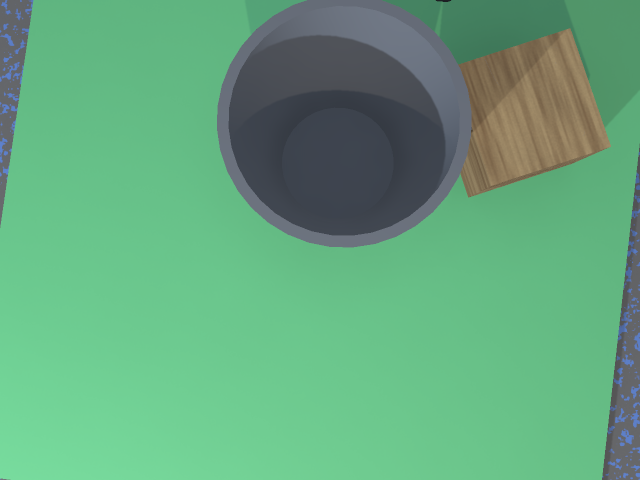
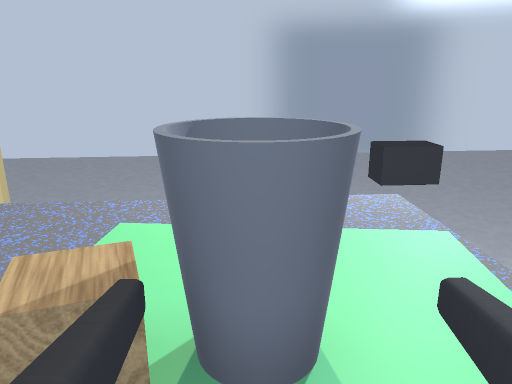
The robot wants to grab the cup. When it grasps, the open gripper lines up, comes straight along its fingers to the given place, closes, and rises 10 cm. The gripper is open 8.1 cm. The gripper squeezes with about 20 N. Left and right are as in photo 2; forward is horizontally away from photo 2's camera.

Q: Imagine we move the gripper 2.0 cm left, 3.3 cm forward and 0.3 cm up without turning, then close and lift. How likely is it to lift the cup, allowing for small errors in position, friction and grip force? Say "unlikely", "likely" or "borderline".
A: unlikely

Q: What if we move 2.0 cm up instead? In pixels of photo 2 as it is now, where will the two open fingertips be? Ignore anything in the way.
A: (138, 227) and (447, 225)

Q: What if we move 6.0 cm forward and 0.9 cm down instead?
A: (184, 240) and (373, 240)
